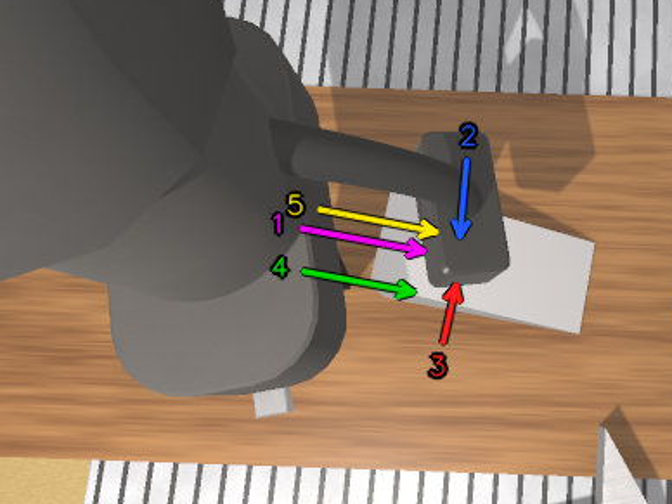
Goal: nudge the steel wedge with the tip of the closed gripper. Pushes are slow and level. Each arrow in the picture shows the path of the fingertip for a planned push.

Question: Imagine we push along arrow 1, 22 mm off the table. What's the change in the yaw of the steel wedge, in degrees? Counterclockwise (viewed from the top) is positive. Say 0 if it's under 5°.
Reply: 0
